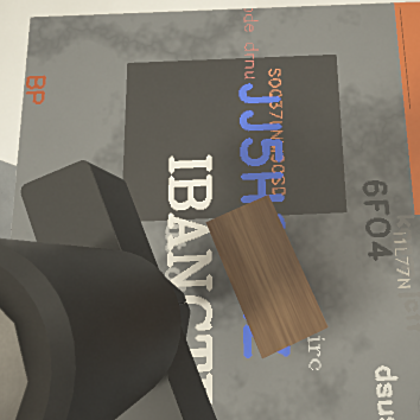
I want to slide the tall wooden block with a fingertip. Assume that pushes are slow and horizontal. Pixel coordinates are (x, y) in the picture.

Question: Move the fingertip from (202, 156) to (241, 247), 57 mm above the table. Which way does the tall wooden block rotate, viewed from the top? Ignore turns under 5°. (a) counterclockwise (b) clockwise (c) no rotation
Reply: a

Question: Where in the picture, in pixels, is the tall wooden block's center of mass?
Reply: (273, 272)

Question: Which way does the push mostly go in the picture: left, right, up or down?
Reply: down
